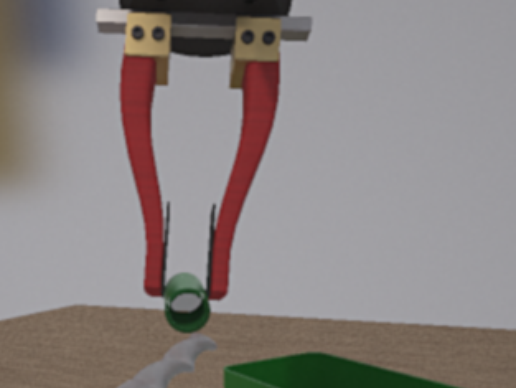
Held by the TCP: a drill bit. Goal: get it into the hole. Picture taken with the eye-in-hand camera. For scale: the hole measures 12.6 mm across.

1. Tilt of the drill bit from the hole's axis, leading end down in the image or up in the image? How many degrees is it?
up, 1°

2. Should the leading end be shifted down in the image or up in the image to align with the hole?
up

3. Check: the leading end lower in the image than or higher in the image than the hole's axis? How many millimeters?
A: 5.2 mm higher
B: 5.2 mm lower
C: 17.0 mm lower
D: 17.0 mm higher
B

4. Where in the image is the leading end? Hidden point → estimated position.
(203,341)

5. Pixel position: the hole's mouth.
(187,311)

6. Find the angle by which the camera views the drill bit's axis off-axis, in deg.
22°

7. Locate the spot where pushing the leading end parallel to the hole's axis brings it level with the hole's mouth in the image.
(199,325)

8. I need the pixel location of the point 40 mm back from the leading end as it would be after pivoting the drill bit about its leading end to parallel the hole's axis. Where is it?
(213,379)
